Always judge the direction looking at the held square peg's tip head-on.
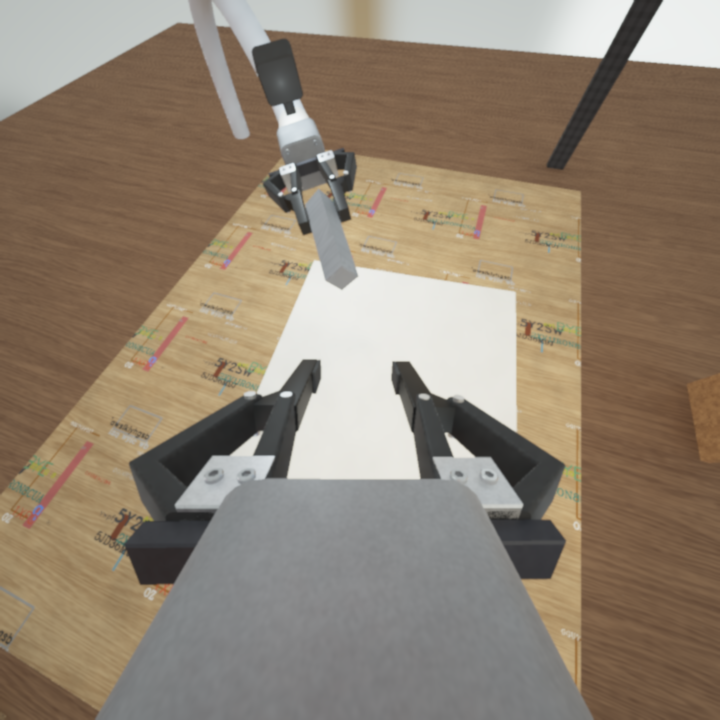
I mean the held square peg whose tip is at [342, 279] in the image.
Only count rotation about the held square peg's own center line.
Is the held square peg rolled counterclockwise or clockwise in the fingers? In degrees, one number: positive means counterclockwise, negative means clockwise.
31

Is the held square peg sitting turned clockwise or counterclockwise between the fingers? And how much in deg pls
Counterclockwise, 31°
